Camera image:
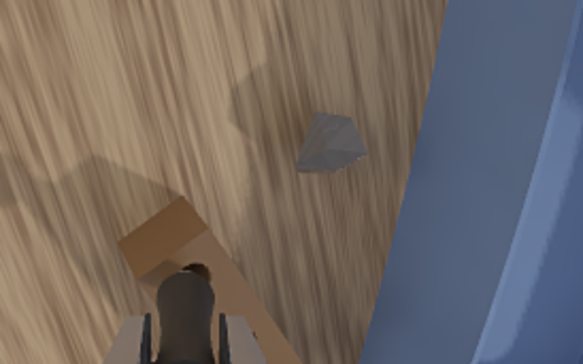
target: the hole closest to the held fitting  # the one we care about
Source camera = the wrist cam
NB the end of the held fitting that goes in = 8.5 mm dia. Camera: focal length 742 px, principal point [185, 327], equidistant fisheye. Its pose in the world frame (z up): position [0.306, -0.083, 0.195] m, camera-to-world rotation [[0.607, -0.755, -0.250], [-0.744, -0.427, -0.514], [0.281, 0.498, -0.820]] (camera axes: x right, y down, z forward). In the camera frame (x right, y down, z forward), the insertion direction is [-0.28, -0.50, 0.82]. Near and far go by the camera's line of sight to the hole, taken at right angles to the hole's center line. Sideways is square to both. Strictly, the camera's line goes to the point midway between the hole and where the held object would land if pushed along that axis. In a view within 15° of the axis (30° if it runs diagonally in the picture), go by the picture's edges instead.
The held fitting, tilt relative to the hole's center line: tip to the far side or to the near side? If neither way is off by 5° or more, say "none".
far side
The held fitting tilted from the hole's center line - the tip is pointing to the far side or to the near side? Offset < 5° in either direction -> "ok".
far side
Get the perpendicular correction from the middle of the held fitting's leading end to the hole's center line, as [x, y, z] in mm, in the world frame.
[2.3, -1.8, 0.0]
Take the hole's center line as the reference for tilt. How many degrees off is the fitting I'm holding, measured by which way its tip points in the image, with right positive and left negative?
9°
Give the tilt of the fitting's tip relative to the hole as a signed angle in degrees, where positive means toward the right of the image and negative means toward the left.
+9°
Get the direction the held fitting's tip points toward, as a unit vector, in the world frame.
[0.04, -0.32, -0.95]
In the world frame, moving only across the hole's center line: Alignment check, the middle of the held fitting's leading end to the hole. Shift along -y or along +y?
-y
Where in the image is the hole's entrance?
[194, 279]
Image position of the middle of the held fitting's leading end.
[185, 285]
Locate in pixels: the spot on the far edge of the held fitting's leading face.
[192, 297]
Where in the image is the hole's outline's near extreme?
[186, 266]
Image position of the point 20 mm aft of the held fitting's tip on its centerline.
[185, 311]
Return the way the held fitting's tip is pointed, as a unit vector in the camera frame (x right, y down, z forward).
[0.00, -0.37, 0.93]
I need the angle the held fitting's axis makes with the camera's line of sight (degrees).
18
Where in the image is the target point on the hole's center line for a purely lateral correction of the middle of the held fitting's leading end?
[195, 281]
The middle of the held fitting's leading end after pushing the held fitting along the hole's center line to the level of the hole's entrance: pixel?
[183, 282]
